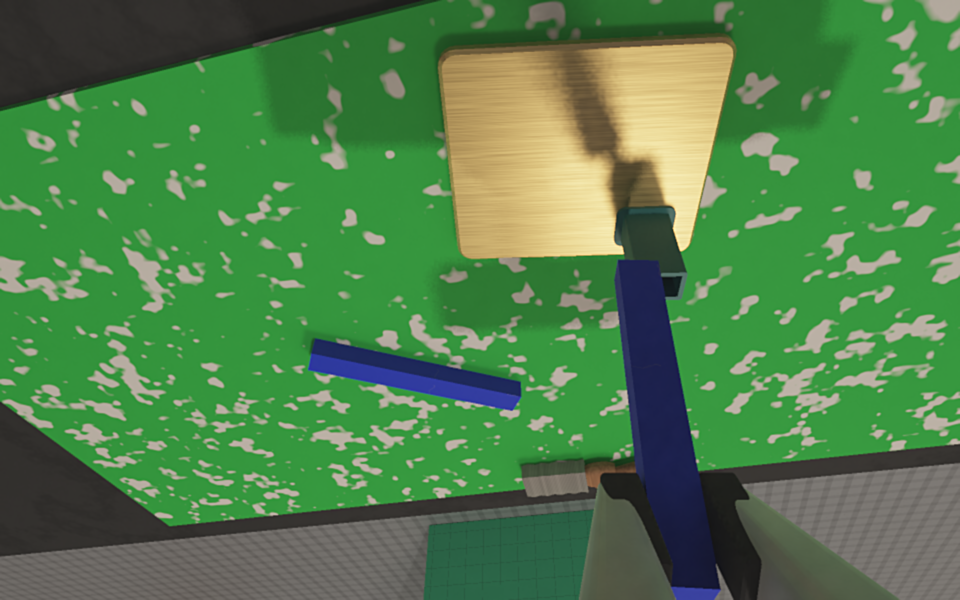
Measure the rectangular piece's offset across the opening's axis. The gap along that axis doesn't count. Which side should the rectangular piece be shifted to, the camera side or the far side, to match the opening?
The far side, 8.6 mm.
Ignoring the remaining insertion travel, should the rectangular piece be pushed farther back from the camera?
Yes.
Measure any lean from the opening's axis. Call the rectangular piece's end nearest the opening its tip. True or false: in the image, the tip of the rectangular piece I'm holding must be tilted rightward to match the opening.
False
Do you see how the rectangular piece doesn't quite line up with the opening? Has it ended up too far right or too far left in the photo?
It's ended up too far left.
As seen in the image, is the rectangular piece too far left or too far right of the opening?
Too far left
